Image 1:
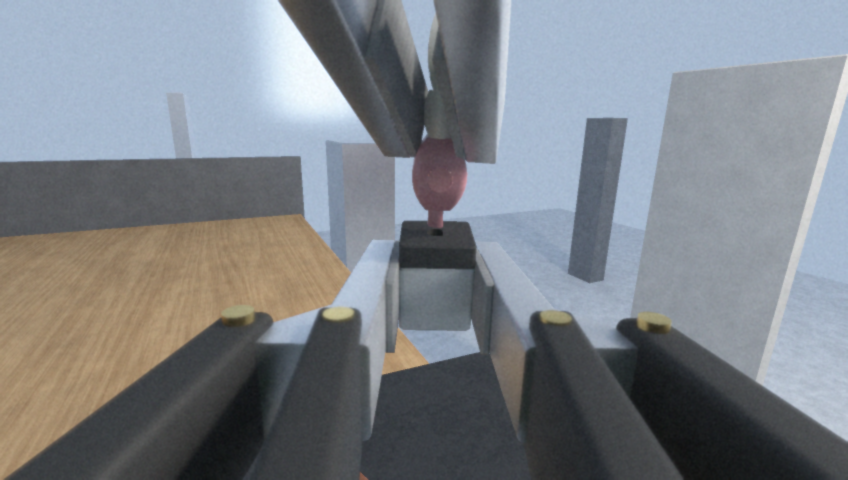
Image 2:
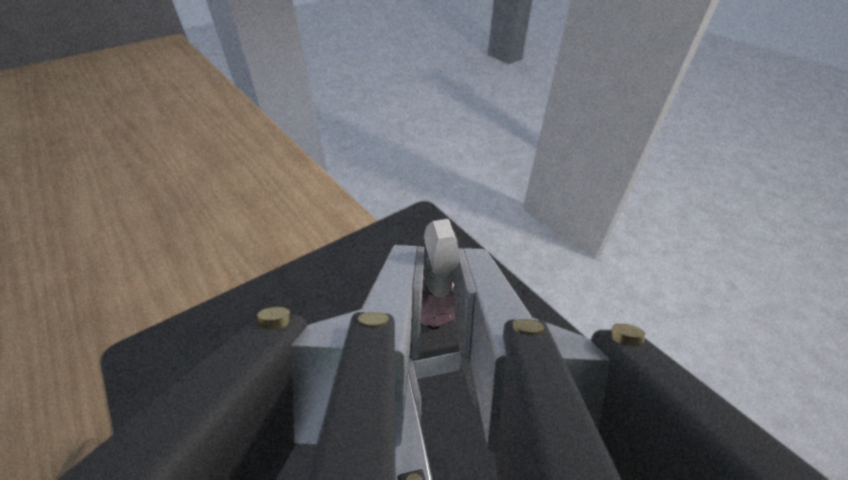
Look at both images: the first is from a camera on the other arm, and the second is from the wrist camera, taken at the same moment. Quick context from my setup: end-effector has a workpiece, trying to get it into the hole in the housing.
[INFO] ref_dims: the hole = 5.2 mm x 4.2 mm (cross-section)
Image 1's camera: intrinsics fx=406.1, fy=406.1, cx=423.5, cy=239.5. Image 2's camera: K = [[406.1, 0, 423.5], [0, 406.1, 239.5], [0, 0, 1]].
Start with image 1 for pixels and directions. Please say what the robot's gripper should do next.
It's lined up and straight, so guide it straight in.
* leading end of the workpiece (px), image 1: (436, 224)
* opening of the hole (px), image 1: (436, 232)
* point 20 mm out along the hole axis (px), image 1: (439, 154)
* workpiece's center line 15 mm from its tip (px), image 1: (439, 166)
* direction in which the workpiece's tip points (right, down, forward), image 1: [-0.02, 0.93, 0.38]
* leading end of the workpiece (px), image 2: (433, 320)
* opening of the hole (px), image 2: (433, 323)
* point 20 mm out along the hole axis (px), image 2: (436, 291)
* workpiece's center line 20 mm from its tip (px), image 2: (437, 288)
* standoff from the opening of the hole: 2.1 mm
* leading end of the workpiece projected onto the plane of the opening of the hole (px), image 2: (433, 323)
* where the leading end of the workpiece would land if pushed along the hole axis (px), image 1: (436, 232)

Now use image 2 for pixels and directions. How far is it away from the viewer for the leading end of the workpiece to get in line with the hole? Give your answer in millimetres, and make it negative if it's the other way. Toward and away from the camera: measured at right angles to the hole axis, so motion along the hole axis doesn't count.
0.1

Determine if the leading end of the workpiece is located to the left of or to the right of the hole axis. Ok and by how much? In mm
0.0 mm
